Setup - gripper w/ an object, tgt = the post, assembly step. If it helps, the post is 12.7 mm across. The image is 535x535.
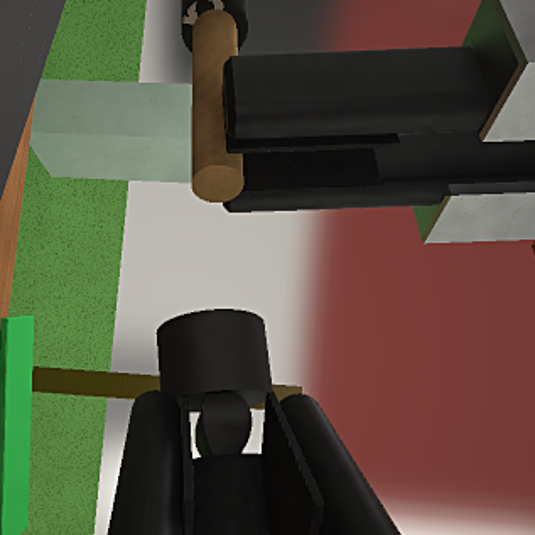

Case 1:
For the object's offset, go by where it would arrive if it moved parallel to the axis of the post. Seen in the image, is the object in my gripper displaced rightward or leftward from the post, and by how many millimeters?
Leftward, 2.0 mm
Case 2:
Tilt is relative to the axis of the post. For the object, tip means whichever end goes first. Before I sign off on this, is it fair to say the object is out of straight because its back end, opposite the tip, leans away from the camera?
Yes
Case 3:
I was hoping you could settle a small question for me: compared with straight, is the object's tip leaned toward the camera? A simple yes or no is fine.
Yes
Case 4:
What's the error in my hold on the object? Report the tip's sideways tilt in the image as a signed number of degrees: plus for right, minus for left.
-5°
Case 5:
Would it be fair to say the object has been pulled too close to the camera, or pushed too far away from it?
pushed
